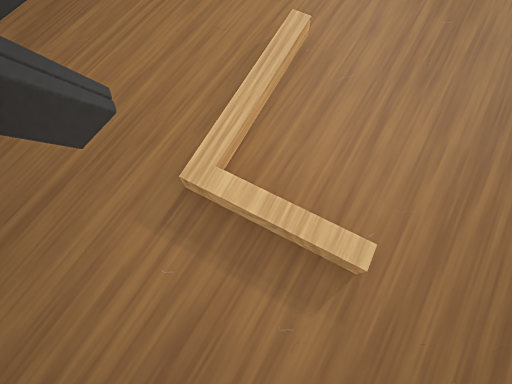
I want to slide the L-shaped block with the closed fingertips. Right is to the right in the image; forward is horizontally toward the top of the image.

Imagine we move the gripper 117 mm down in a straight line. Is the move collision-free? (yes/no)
no
